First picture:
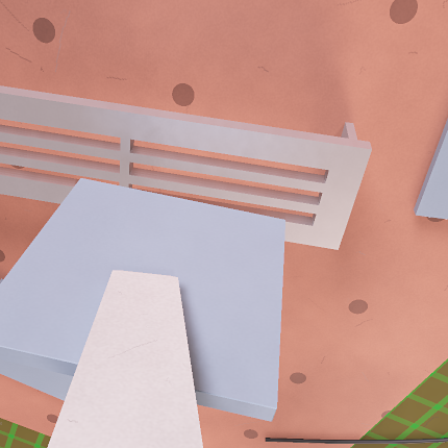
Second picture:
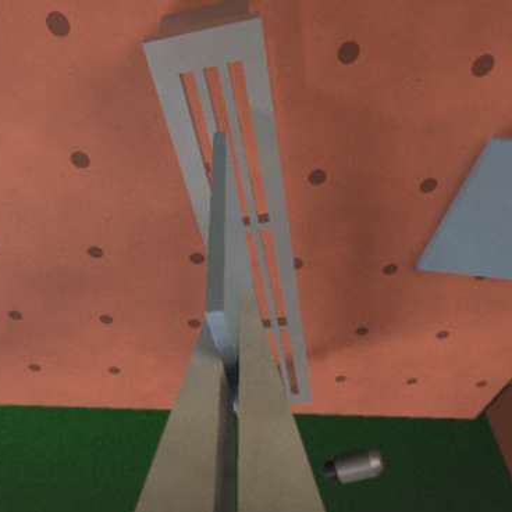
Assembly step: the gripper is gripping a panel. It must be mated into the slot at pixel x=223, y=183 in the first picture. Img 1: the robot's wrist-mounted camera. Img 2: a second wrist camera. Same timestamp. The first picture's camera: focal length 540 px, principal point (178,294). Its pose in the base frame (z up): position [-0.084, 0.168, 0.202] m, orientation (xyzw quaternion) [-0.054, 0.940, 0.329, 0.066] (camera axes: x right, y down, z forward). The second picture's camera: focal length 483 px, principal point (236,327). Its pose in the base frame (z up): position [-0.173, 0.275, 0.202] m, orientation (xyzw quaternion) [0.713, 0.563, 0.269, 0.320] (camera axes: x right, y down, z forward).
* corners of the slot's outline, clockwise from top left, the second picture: (202,68), (217,65), (250,224), (239,226)
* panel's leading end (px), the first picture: (181,204)

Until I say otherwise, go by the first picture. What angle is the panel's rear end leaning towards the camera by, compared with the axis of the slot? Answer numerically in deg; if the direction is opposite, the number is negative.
1.1
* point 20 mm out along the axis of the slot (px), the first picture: (217,212)
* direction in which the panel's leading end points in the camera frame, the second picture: [-0.01, -0.77, 0.63]
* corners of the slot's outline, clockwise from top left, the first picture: (129,162), (322,192), (318,205), (129,174)
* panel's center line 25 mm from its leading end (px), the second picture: (236,258)
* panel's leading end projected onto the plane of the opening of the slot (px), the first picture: (190,177)
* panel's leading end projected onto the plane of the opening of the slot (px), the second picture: (234,183)
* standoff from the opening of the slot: 20 mm

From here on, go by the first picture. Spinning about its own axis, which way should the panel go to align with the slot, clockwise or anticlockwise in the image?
It should go anticlockwise.

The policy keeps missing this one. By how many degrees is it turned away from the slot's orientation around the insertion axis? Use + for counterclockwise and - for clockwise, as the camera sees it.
-2.0°
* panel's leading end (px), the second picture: (235,213)
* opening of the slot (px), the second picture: (229,157)
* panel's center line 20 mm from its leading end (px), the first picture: (169,236)

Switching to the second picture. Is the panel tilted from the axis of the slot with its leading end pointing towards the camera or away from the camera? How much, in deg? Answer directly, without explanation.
1.4 degrees towards

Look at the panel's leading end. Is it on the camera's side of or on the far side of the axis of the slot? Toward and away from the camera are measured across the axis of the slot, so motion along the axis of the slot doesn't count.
far side

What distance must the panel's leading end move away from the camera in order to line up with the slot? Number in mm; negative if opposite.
-12
